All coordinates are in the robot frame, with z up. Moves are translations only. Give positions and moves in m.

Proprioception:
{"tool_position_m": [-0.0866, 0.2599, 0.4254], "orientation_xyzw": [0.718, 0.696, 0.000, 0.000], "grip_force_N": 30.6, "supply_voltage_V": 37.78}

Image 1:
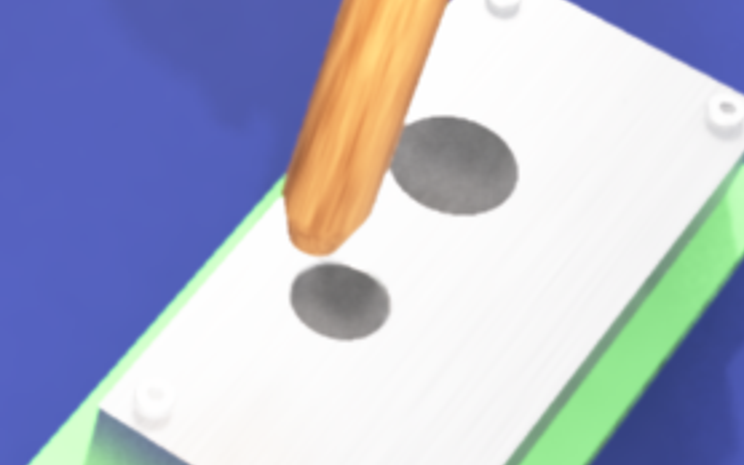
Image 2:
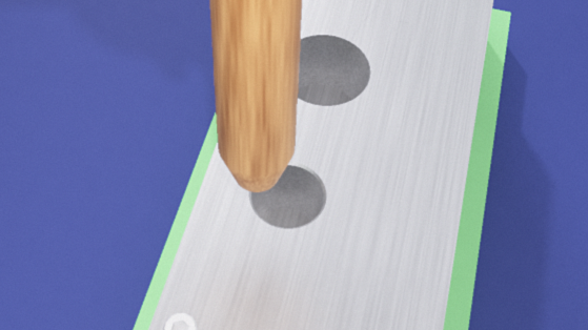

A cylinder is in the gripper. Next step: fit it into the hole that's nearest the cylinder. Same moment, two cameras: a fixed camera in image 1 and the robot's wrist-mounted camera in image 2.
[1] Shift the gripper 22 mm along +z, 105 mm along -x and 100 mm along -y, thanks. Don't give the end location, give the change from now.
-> [-0.1050, -0.1000, 0.0220]
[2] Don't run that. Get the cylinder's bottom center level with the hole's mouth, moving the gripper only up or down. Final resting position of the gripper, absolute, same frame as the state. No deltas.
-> [-0.0866, 0.2599, 0.4048]
